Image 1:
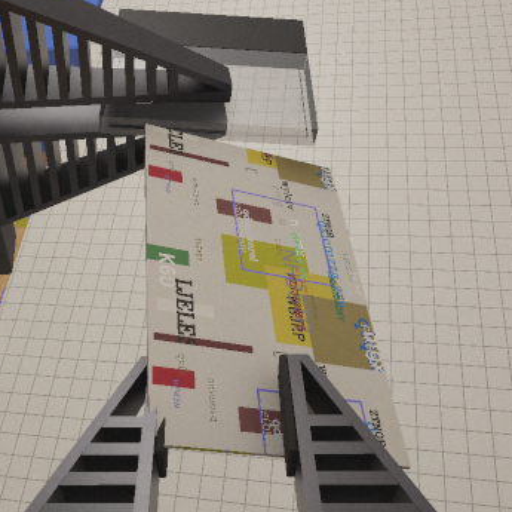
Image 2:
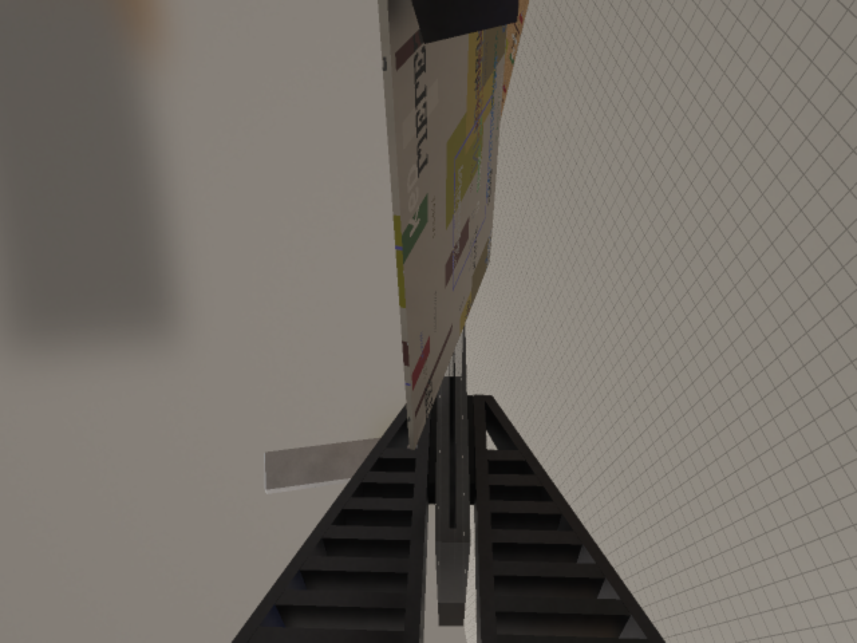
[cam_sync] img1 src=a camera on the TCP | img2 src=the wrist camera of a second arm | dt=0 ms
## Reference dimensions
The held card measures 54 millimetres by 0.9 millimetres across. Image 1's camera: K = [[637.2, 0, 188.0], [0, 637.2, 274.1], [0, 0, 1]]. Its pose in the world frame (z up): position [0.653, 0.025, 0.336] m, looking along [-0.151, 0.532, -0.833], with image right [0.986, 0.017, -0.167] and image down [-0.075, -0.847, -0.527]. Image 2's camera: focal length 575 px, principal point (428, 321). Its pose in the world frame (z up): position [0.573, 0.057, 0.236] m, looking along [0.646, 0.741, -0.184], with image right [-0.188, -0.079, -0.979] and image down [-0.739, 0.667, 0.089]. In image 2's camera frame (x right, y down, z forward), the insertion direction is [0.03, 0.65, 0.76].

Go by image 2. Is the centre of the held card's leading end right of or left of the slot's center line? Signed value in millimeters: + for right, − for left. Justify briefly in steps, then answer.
Tip at (456, 340), slot at (452, 392)
Gap along the axis ≈ 5.0 mm
Pushed straight in, it lands at (455, 355)
Its miss has a component of 3.2 px right
Scale that way ≈ 4.92 px/mm
Offset = 3.2 / 4.92 = 0.7 mm
So: +0.7

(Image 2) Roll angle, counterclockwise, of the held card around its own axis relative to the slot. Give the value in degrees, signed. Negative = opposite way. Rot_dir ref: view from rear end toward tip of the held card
-17

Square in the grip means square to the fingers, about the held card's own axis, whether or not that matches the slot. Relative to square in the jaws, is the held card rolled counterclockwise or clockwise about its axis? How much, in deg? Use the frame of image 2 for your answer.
Clockwise, 22 deg

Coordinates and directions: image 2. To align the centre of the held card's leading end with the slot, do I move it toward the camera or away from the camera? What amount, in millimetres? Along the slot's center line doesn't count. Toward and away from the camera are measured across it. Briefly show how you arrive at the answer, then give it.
Image 2: tip at (456, 340), slot at (452, 392)
Image 1: tip at (241, 147), slot at (208, 131)
Let g be the gap along the axis, d the offset away from image 2's camera, and s the offset to the right in image 2
s ≈ 0.6 mm
In image 2 it looks 10.4 mm out along the axis: 0.56 g + 0.83 d = 10.4
In image 1 it looks 9.1 mm across the axis (right is positive): 1.0 d - 0.07 s = 9.1
Solving: g = 5.0 mm, d = 9.1 mm
So: Toward, 9.1 mm

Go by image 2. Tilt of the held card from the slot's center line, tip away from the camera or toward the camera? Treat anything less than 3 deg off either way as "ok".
Toward
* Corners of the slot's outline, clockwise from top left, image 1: (112, 123), (303, 135), (303, 138), (112, 127)
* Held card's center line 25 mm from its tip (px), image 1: (251, 216)
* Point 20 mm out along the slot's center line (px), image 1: (206, 182)
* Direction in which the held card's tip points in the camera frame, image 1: [-0.05, -0.79, 0.61]
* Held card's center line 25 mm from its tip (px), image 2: (458, 239)
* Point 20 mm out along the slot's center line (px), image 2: (452, 327)
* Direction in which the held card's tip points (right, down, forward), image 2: [0.02, 0.72, 0.70]
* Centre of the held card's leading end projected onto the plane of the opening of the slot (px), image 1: (241, 135)
